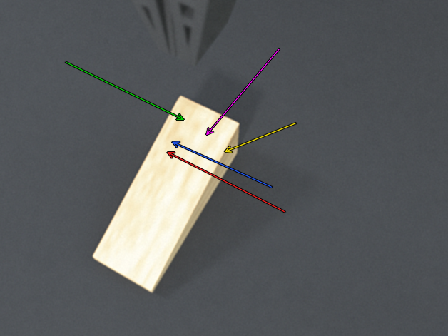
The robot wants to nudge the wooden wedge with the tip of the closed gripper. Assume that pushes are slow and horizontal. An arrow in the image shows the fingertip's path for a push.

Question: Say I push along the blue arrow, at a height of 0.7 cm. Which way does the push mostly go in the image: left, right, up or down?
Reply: left

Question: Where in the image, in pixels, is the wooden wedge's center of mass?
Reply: [178, 177]

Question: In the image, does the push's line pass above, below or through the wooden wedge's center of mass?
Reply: Above it

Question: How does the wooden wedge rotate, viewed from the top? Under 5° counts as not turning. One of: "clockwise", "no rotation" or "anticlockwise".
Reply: anticlockwise
